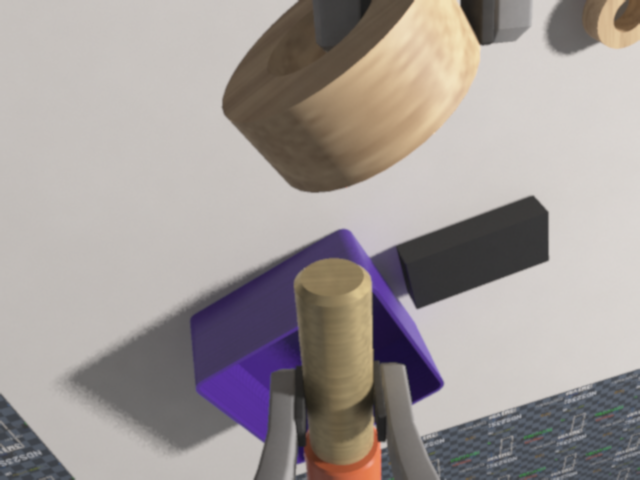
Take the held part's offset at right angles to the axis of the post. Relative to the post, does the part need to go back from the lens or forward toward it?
Back from the lens, 6.9 mm.
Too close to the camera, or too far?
Too close.
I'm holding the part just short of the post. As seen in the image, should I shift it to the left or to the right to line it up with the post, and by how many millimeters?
To the left, 8.2 mm
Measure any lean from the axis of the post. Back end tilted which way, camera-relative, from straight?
Toward the camera.
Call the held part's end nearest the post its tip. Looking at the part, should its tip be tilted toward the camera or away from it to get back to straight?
toward
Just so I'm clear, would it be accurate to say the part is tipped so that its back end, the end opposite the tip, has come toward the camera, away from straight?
Yes
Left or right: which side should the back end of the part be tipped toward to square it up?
Right
